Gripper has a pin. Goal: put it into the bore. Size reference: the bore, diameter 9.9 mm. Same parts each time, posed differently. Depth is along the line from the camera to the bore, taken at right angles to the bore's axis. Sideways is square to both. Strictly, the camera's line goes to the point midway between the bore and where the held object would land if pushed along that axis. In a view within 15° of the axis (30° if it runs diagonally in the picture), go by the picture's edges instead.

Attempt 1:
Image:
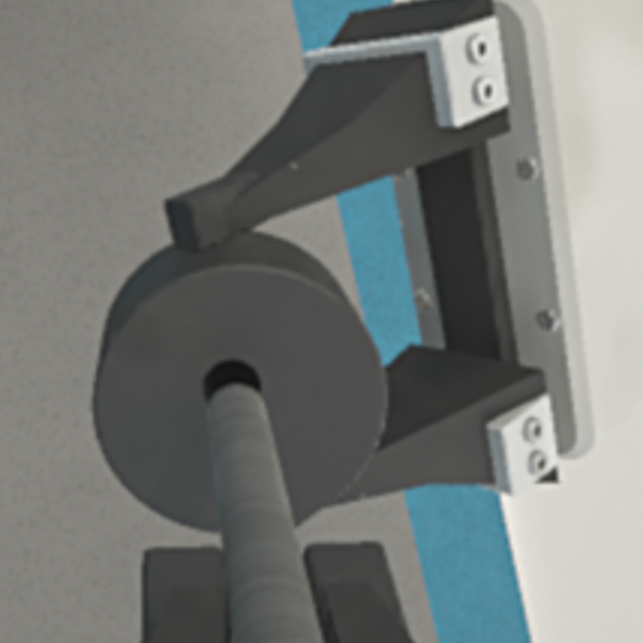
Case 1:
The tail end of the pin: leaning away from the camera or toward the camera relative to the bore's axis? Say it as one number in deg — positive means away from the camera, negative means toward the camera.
0

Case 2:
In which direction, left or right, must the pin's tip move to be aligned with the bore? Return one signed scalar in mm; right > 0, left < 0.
0.0

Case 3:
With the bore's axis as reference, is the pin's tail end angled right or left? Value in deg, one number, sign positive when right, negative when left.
0

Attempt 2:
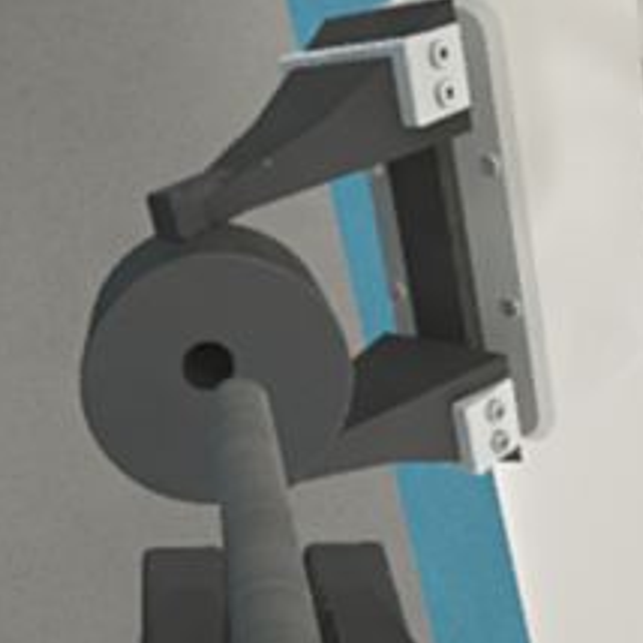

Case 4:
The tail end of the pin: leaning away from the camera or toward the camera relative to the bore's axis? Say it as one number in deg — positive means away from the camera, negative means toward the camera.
2

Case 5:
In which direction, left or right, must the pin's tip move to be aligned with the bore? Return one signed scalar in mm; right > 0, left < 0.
-4.1

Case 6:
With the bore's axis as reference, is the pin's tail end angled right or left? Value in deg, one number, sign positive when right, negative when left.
-1

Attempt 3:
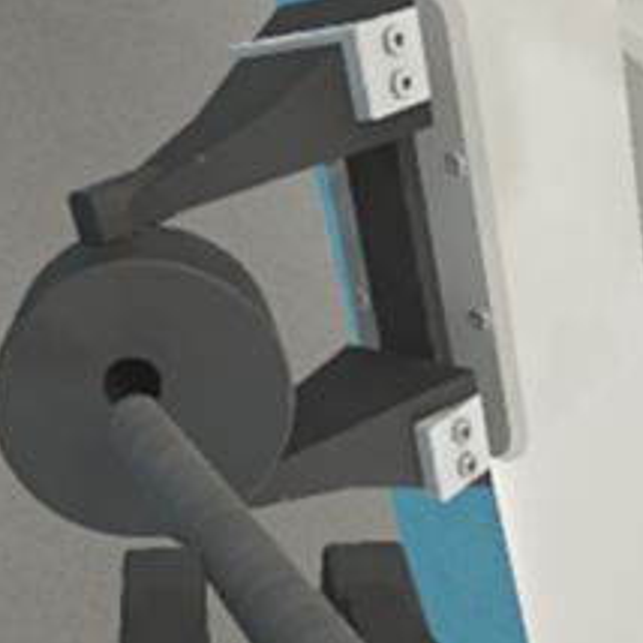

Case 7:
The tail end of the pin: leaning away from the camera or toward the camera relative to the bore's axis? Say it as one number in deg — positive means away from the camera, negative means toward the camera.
-2

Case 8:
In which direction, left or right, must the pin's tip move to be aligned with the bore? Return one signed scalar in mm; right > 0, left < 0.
-0.3

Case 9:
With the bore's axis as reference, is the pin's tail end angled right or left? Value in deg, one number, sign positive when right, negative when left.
20

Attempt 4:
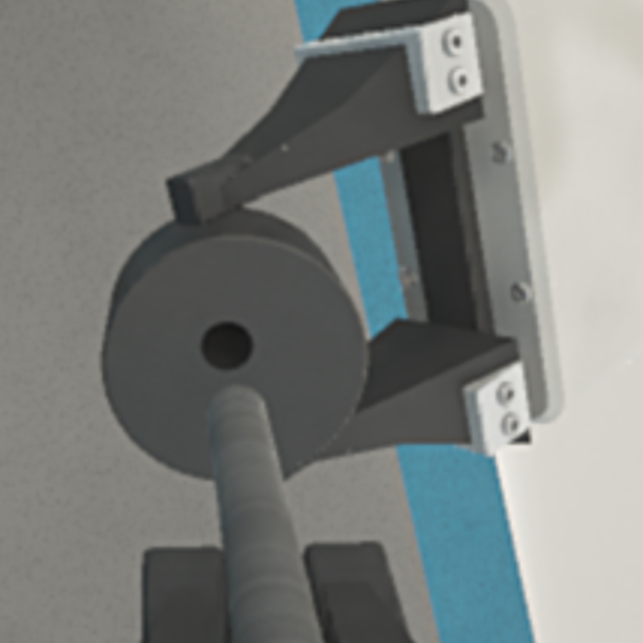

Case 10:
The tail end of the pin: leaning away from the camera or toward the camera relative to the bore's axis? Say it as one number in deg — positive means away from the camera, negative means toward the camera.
0

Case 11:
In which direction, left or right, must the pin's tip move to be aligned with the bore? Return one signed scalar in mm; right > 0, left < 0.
0.3

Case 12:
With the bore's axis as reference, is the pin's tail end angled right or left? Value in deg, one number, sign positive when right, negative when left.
0

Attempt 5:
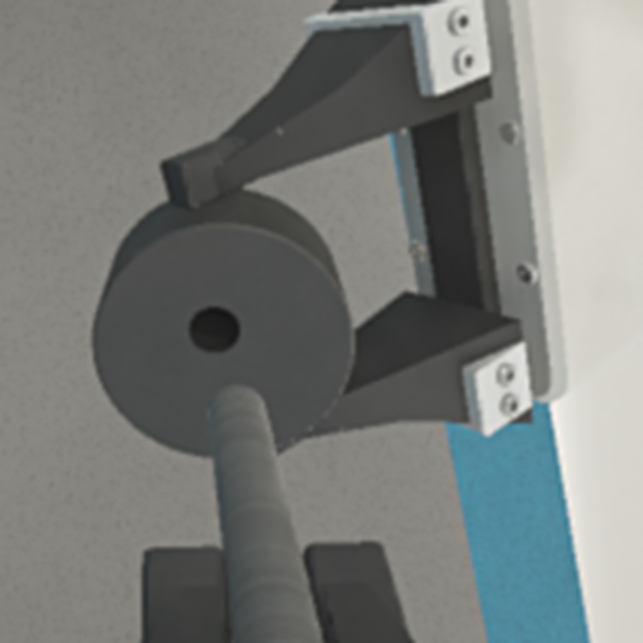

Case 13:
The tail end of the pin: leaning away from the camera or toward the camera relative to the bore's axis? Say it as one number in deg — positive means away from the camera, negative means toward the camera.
-5

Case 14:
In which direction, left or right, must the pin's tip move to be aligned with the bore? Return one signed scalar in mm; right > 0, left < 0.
-3.8

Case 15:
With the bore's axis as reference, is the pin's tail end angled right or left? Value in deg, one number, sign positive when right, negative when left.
4

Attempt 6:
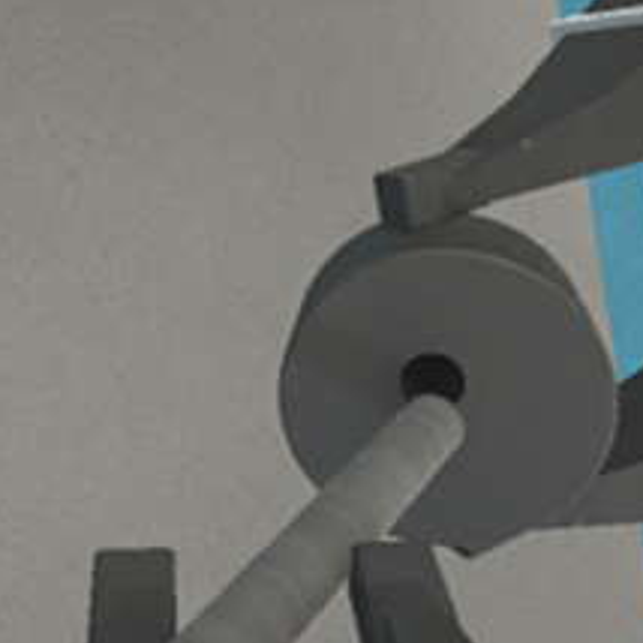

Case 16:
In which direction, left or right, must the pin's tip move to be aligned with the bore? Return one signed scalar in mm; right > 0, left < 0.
-0.3

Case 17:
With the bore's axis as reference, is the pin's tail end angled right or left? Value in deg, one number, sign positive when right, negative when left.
-22

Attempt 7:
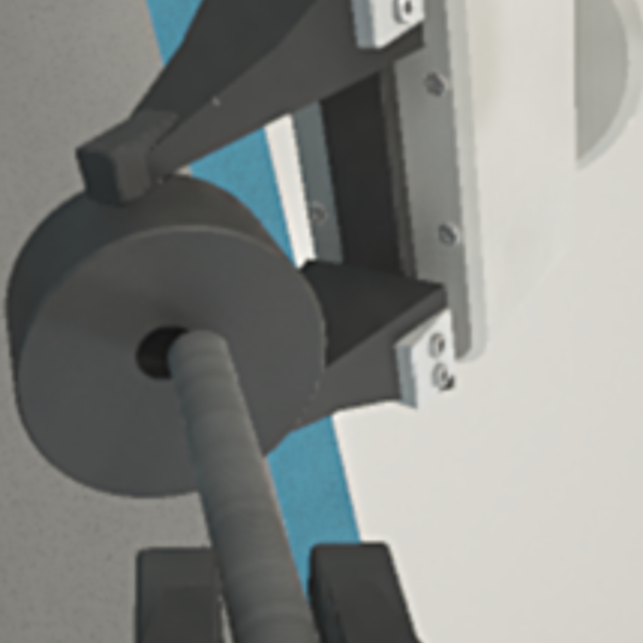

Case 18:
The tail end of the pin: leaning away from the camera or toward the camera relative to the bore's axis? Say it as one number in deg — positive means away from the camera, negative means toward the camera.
5

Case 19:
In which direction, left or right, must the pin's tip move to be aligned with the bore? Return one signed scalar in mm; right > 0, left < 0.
-4.4

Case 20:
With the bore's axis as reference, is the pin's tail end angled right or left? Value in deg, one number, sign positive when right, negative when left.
-6

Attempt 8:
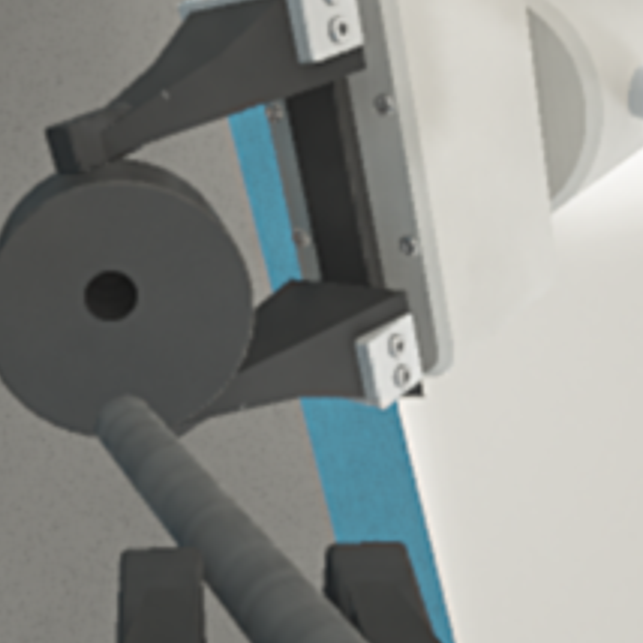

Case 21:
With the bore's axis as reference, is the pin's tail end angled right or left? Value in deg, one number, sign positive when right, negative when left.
17
